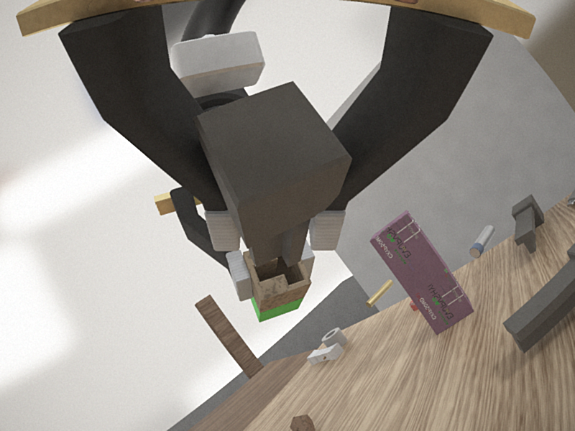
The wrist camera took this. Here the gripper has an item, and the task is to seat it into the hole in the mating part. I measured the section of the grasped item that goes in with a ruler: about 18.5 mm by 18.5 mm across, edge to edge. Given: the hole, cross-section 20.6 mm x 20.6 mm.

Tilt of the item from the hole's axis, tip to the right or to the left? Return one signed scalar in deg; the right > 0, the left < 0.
3

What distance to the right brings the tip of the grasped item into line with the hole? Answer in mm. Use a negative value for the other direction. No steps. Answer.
3.3

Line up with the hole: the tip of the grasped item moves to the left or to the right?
right

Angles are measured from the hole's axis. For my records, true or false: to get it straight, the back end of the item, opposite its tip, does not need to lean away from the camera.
False

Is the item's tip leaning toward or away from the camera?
It's leaning away from the camera.

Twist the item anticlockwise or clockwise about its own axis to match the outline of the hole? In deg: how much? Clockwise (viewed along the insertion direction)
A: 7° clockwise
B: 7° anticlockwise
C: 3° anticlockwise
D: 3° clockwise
A

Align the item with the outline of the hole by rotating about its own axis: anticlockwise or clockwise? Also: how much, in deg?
clockwise, 7°

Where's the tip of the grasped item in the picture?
(272, 252)

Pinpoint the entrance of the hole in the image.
(276, 267)

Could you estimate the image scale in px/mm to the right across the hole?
2.1

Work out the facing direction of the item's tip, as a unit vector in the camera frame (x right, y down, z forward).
[-0.03, 0.40, 0.91]

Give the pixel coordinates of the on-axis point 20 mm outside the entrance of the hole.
(279, 250)

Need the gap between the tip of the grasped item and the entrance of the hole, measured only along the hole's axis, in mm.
15.8 mm

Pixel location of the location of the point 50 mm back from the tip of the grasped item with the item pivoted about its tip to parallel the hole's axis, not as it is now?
(280, 187)

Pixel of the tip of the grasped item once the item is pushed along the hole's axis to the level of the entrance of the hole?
(270, 265)
